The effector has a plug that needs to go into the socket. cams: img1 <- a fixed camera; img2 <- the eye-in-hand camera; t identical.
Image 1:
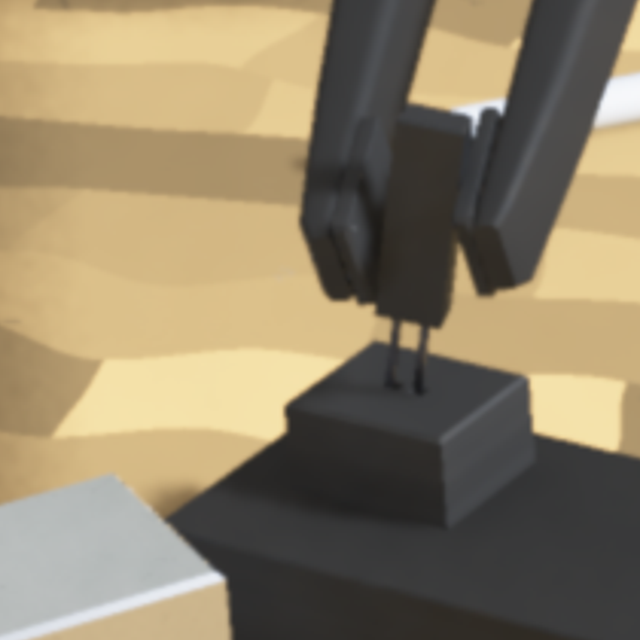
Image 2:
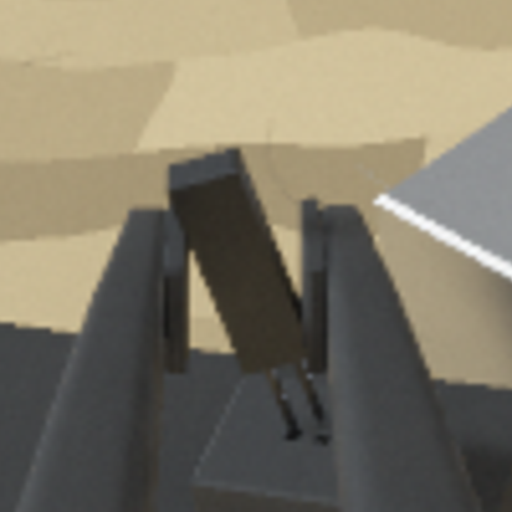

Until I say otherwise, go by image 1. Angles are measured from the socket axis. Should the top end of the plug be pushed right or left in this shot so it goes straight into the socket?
Left.
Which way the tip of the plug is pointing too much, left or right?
It points too much to the left.
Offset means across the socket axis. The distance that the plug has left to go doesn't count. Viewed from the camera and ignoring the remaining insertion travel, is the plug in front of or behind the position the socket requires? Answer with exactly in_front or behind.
in_front
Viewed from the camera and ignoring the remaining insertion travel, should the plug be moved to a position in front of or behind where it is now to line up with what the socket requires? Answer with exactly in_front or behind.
behind
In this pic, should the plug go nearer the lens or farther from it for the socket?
Farther
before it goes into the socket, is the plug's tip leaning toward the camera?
no
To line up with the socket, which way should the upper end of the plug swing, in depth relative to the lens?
Away from the lens
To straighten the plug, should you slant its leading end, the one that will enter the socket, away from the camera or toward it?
toward
